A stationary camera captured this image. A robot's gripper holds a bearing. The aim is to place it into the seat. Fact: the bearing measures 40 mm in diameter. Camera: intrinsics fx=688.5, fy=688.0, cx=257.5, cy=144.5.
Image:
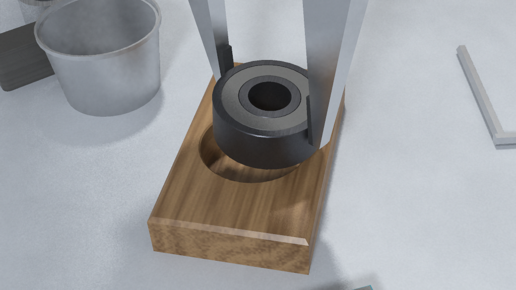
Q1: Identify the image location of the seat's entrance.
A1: [254, 143]
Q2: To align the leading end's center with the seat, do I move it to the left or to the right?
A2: Left
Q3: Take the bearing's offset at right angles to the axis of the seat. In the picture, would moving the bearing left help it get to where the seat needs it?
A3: Yes
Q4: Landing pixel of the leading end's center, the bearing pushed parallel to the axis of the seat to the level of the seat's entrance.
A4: [268, 147]
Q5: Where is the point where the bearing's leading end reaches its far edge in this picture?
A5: [265, 91]
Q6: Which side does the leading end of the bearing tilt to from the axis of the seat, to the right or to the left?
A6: Left
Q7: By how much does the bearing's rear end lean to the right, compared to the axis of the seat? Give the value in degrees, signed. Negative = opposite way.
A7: 4
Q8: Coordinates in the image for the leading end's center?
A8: [267, 128]
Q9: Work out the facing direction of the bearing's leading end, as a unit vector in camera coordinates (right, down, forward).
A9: [-0.03, 0.69, 0.72]
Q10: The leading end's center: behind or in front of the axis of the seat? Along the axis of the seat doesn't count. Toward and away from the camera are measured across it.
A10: In front
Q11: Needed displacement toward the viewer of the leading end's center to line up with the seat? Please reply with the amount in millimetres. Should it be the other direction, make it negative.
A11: -2.7
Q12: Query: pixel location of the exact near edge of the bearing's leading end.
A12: [270, 169]
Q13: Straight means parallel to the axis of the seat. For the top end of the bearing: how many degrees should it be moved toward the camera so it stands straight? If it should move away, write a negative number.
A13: -4°
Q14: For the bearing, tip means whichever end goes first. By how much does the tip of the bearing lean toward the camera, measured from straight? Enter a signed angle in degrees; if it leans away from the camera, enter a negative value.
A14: -4°
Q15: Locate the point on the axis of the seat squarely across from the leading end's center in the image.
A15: [252, 124]
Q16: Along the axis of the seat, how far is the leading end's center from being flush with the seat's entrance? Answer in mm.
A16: 9.3 mm
